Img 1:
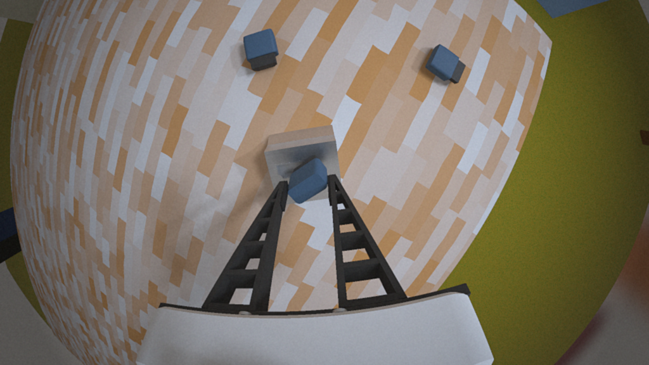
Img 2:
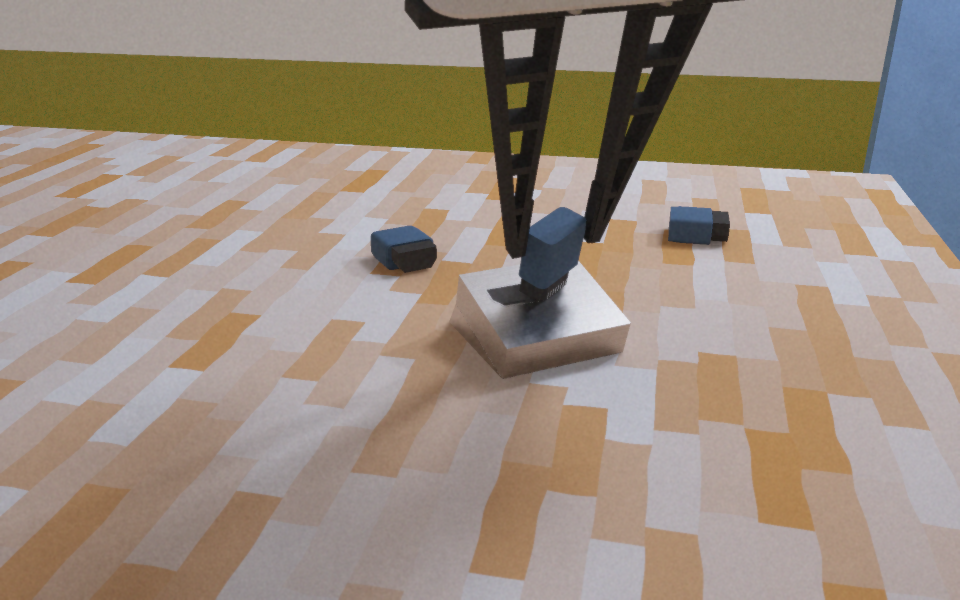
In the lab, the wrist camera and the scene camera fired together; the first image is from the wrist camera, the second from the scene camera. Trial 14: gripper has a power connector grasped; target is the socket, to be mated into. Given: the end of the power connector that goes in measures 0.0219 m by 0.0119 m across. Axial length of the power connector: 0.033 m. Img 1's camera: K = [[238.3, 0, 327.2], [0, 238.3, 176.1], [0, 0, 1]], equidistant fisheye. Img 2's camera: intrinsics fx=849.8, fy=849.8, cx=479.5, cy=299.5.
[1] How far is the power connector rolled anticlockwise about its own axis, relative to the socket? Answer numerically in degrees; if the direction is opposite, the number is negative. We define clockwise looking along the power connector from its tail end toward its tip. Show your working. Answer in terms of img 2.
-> Across its tip, its midline runs from [534, 279] to [556, 292]
Matched to the socket, that would run from [539, 277] to [551, 294]
So it's rolled about 27° anticlockwise
Answer: 27
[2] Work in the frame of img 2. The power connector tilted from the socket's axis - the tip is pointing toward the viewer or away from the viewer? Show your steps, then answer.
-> If it were straight, the power connector would be seen about 54° from end-on
It's seen about 51° from end-on
Its tail end leans 54 - 51 = 3° toward the viewer, so its tip points away from the viewer
Answer: away
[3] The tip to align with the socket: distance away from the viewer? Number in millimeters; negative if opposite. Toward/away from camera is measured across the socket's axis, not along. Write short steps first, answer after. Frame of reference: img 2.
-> Img 2: tip at [545, 286], socket at [515, 294]
Img 1: tip at [308, 167], socket at [291, 170]
Let g be the gap along the axis, d the offset away from img 2's camera, and s the offset to the right in img 2
s ≈ 12.0 mm
In img 2 it looks 5.4 mm out along the axis: 0.8 g + 0.6 d - 0.01 s = 5.4
In img 1 it looks -5.2 mm out along the axis: 0.43 g - 0.89 d + 0.16 s = -5.2
Solving: g = 0.7 mm, d = 8.3 mm
Answer: -8.3
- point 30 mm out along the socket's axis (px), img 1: [287, 188]
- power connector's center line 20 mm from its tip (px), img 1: [307, 179]
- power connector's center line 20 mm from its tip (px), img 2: [552, 250]
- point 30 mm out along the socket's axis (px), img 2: [524, 235]
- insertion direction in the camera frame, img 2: [-0.10, 0.79, 0.61]
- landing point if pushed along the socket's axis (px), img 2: [544, 287]
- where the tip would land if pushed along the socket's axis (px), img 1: [308, 166]
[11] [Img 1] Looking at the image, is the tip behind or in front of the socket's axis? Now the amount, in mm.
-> 4.9 mm in front
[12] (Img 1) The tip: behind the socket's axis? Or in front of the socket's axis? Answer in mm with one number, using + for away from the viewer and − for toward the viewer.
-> -4.9
